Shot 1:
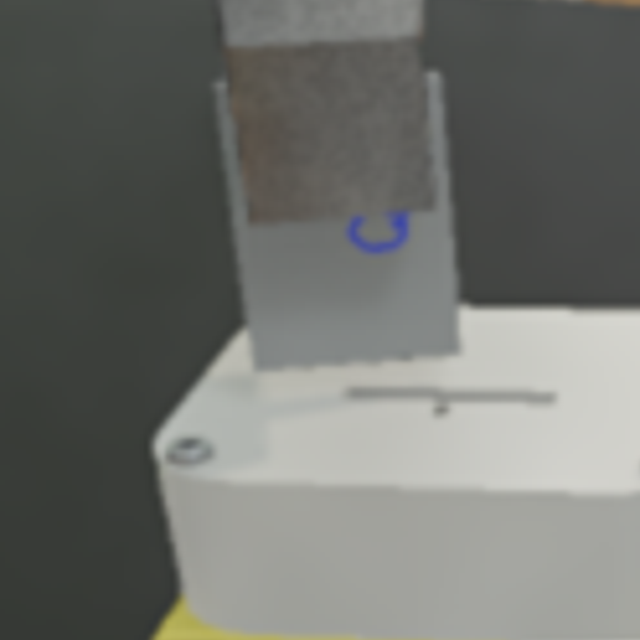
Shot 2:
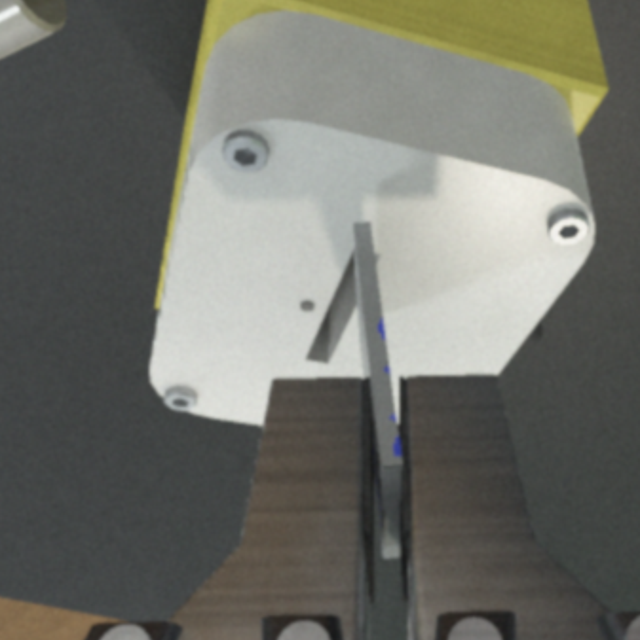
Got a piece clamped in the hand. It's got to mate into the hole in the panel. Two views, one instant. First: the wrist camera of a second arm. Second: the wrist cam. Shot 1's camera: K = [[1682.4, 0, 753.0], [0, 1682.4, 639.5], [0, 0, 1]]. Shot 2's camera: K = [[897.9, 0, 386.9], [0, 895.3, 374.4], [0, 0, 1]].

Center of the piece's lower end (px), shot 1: (358, 362)
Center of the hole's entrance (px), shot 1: (449, 395)
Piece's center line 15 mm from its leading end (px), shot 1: (345, 235)
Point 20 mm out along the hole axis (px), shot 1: (433, 231)
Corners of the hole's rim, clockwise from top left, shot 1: (347, 385), (559, 391), (554, 404), (339, 398)
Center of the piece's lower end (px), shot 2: (364, 285)
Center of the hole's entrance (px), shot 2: (340, 311)
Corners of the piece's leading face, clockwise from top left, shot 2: (352, 221), (370, 220), (374, 339), (359, 340)
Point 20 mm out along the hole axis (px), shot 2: (338, 435)
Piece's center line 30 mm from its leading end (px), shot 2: (390, 500)
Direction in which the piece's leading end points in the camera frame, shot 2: [-0.11, -0.83, 0.54]
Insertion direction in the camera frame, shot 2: [-0.02, -0.83, 0.56]
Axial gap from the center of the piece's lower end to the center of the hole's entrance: 4 mm
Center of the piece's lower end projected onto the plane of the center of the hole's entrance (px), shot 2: (364, 263)
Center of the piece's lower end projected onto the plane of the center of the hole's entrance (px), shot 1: (362, 391)

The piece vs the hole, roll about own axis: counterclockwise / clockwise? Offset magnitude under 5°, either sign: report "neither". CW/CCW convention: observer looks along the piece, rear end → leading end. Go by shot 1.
Counterclockwise

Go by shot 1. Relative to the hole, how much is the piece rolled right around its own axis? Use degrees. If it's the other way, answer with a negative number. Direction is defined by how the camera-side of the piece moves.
19

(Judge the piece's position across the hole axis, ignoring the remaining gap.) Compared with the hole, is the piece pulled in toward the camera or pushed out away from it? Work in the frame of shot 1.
Pushed out

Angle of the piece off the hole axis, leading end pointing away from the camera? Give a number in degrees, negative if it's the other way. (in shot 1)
-5

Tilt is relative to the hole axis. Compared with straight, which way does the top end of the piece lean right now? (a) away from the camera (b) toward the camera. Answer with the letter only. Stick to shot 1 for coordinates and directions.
a

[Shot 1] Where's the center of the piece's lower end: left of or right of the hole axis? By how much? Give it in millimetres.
Left, 10 mm

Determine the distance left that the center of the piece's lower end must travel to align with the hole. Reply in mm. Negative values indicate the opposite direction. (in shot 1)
-10
